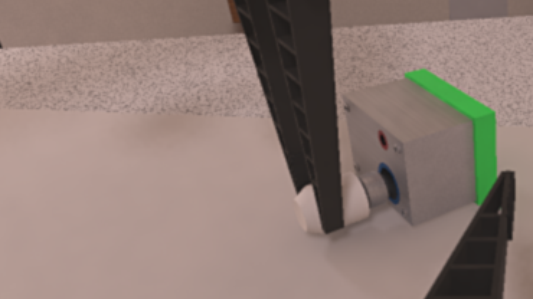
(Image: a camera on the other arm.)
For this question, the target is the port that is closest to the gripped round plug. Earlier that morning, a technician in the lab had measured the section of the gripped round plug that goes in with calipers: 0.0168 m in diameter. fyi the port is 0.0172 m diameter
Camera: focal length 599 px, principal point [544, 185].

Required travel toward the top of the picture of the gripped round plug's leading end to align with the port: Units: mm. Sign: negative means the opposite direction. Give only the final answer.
0.1
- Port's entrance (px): [388, 183]
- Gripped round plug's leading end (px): [384, 185]
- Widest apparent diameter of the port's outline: 35 px
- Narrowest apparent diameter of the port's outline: 12 px
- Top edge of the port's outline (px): [382, 167]
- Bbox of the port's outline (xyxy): [380, 167, 397, 199]
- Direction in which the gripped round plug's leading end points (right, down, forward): [0.77, -0.33, 0.54]
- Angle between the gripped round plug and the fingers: 90 deg
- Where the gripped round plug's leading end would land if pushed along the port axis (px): [388, 183]
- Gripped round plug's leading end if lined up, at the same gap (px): [384, 185]
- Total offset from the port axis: 0.2 mm
